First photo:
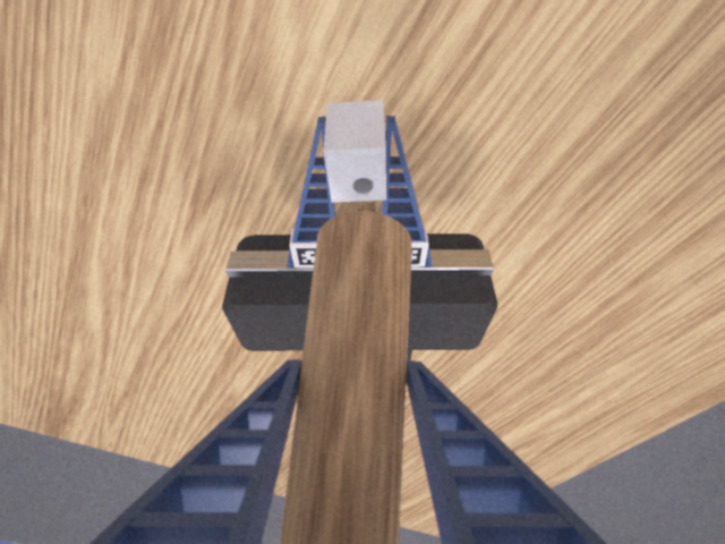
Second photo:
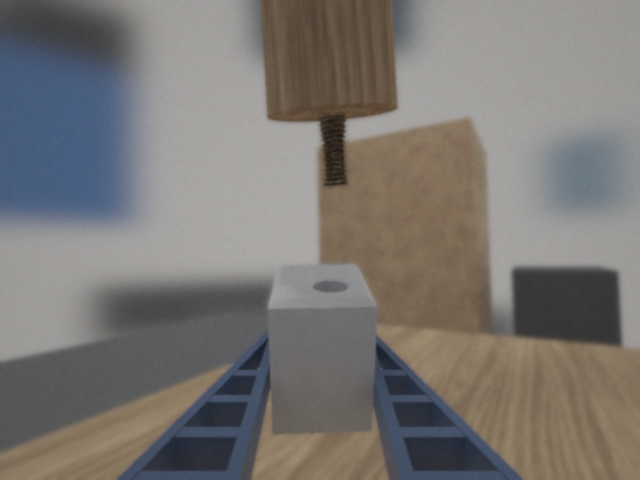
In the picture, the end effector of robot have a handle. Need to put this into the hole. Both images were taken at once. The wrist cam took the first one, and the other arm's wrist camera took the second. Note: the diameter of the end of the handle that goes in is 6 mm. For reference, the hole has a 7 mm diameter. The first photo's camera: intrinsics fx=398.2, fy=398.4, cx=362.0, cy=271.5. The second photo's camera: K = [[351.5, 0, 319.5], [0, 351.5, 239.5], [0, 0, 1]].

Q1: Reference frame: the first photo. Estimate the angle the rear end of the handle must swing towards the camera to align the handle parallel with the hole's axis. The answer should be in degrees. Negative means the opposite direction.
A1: -1.1
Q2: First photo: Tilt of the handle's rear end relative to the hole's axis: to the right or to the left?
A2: left
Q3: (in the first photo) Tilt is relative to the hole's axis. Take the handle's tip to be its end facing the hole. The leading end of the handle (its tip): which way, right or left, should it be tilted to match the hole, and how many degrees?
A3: Left, 4.0°
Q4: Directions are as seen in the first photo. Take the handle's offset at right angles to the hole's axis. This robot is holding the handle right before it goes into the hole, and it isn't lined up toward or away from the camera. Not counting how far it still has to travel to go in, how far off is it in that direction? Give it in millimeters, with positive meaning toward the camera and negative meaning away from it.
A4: +8 mm
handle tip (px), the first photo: [367, 208]
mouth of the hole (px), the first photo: [363, 186]
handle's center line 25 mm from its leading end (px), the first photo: [361, 277]
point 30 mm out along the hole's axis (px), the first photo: [363, 257]
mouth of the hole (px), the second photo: [330, 284]
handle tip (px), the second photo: [336, 186]
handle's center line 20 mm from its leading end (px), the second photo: [330, 82]
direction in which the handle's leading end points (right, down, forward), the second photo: [0.07, 0.97, 0.22]
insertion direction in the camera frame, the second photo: [0.00, 0.97, 0.24]
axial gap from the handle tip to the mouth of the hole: 1.8 cm
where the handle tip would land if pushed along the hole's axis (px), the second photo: [335, 271]
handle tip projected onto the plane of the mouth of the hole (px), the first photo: [366, 166]
